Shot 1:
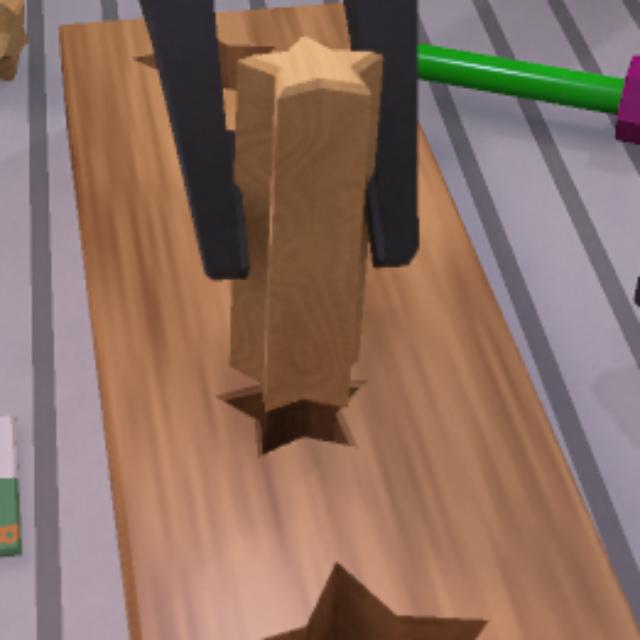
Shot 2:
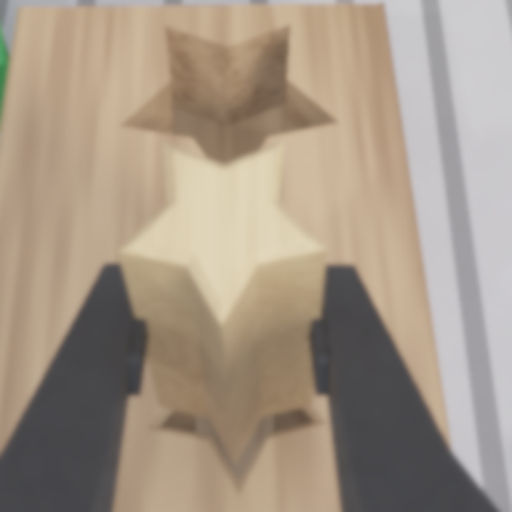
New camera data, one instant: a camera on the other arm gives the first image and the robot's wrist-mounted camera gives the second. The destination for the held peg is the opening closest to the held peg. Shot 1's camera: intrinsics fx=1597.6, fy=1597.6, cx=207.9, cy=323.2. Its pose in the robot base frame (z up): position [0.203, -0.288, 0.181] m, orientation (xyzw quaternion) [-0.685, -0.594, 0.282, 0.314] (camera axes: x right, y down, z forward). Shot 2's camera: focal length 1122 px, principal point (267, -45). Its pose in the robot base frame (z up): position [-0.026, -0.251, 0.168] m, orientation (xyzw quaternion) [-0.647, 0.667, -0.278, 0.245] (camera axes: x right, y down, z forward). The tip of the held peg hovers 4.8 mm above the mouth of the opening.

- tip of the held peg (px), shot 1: (297, 380)
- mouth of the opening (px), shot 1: (295, 405)
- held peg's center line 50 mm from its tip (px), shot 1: (314, 65)
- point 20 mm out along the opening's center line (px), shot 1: (299, 300)
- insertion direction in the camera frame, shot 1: [0.01, 0.77, 0.64]
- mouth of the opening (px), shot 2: (236, 396)
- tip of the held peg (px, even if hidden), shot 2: (236, 383)
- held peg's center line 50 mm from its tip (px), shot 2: (222, 216)
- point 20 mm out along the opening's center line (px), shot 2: (238, 329)
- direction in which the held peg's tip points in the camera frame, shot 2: [0.00, 0.61, 0.79]
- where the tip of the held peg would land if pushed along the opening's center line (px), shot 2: (235, 397)
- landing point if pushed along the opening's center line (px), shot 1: (296, 404)
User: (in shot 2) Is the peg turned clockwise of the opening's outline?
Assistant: Yes.
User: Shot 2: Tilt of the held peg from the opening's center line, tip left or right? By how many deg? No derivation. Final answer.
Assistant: right, 2°
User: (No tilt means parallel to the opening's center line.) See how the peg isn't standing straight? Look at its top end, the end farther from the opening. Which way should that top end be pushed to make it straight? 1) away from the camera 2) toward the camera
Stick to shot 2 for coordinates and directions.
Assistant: 1
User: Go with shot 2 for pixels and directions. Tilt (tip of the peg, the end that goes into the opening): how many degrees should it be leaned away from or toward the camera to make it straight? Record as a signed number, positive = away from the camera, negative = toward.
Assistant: -6°
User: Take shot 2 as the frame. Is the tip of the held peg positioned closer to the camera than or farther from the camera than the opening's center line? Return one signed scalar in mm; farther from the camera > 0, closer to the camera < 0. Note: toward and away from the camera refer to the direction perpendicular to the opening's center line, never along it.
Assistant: -0.2
